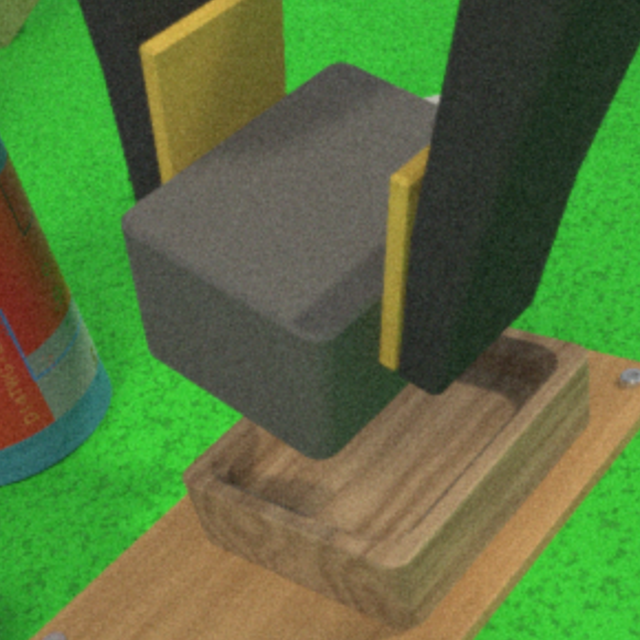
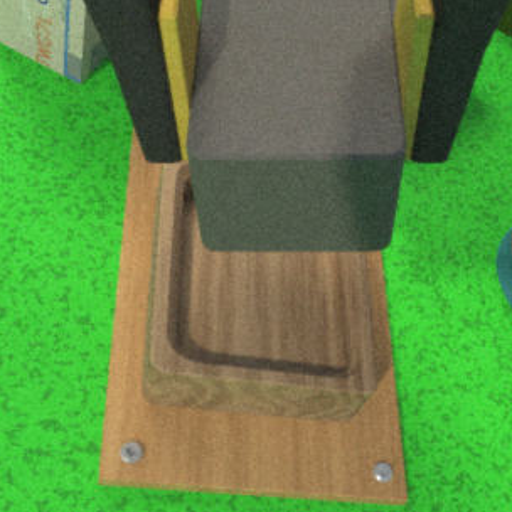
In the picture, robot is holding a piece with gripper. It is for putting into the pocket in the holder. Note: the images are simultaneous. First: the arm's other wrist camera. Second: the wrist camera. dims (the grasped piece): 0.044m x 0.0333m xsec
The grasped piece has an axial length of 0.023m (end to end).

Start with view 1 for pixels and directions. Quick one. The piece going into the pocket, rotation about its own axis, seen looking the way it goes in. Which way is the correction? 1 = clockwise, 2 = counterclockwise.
2
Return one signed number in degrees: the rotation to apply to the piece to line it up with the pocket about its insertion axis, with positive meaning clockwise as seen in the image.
-2
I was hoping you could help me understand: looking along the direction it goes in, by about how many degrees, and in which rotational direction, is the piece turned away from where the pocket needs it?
2° clockwise
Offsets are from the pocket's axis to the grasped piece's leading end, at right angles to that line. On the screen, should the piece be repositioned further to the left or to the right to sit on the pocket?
It should be repositioned further to the right.
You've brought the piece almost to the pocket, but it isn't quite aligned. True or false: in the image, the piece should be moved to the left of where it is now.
False
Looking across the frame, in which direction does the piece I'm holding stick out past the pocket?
To the left.
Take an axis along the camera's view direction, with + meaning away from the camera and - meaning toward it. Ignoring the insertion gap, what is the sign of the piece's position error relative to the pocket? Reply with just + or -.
-
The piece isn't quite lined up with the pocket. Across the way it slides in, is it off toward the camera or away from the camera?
toward
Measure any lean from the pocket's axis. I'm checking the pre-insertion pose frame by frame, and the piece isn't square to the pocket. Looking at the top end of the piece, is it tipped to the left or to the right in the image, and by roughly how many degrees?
To the right, about 10°
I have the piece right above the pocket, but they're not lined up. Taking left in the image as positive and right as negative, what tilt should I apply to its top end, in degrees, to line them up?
10°
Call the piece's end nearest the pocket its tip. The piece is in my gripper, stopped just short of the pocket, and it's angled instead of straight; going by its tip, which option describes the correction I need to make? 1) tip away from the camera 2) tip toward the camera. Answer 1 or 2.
2
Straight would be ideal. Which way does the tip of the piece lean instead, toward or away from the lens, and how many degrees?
Away from the lens, 13°
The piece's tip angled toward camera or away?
away
